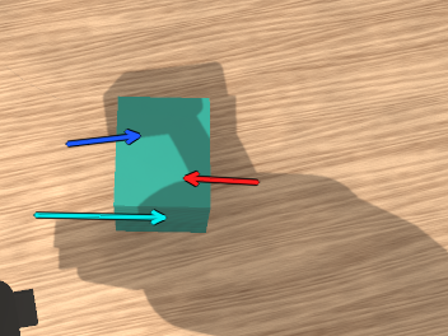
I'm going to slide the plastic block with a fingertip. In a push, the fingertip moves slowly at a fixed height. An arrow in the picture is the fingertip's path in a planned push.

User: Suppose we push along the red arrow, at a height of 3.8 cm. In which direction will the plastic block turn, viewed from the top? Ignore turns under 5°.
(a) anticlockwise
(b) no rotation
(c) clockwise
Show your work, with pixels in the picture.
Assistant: The push goes from (256, 182) to (186, 178).
In the picture, it goes mostly left.
The center of mass is at (162, 165). Projected to the push's height, it's at (162, 154).
The push's line passes below the center of mass.
Pushing left, below the center of mass, turns it clockwise.
Answer: c
